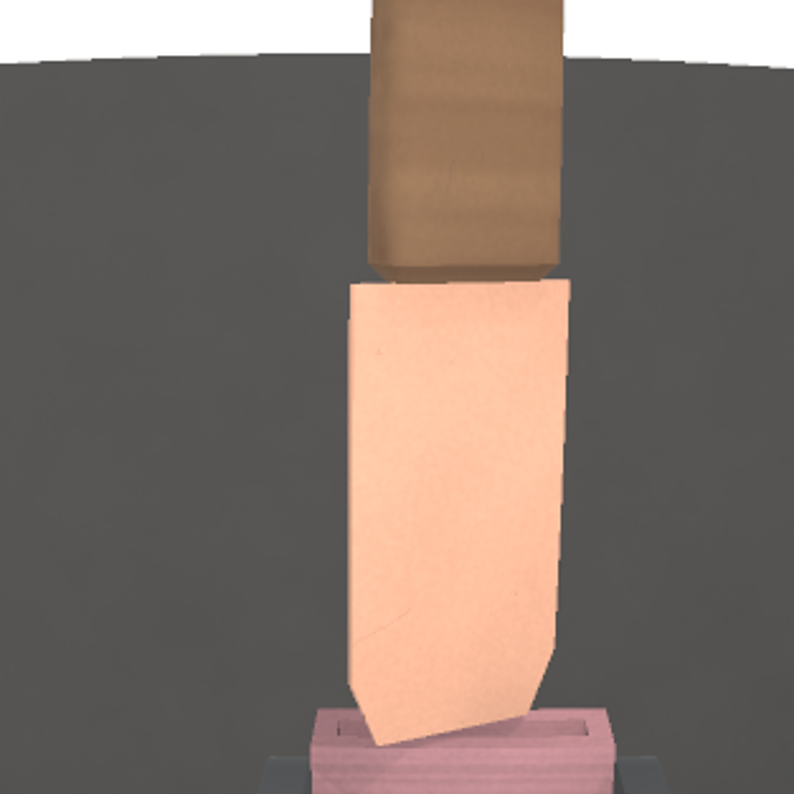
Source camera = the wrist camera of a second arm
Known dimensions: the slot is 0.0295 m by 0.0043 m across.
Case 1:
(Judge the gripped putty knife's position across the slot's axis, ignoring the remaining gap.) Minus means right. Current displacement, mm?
1.1 mm
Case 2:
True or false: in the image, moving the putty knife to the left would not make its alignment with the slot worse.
False
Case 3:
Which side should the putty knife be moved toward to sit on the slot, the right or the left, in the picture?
right
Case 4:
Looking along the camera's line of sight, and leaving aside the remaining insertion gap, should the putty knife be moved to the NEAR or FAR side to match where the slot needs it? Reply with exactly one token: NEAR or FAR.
FAR
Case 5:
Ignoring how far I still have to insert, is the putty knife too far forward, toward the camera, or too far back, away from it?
It's too far forward.
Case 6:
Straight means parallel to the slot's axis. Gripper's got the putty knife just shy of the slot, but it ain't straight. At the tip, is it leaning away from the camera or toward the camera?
Toward
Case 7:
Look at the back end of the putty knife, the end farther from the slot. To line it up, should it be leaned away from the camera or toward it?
Toward it
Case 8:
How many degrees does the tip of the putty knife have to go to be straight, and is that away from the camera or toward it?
3°, away from the camera
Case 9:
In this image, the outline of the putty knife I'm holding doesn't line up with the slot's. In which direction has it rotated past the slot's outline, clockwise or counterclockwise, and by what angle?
Counterclockwise, 29°.
